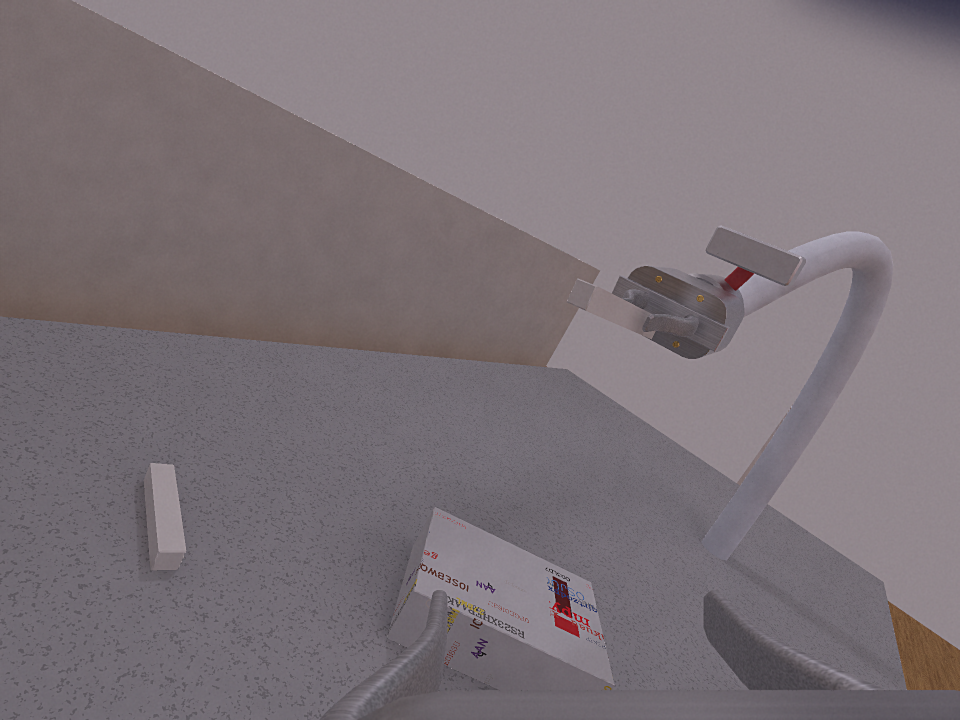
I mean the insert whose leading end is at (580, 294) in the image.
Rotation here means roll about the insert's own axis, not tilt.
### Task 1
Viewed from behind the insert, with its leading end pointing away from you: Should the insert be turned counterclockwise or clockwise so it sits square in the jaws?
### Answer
counterclockwise
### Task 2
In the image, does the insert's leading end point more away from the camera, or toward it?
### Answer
toward
